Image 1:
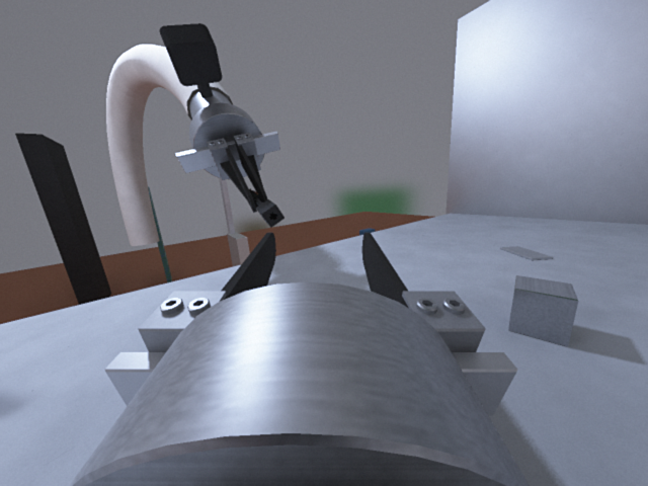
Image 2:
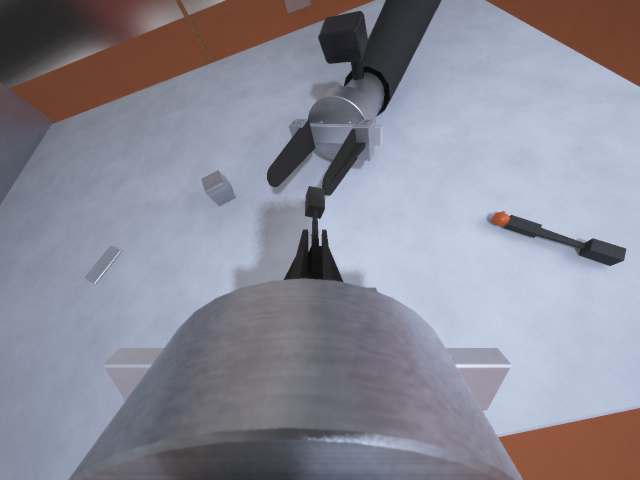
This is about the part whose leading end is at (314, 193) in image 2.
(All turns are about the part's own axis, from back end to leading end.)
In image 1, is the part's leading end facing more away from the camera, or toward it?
Toward
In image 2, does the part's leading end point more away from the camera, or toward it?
Away
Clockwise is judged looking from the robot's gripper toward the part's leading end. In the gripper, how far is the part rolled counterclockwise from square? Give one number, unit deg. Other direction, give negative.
-16
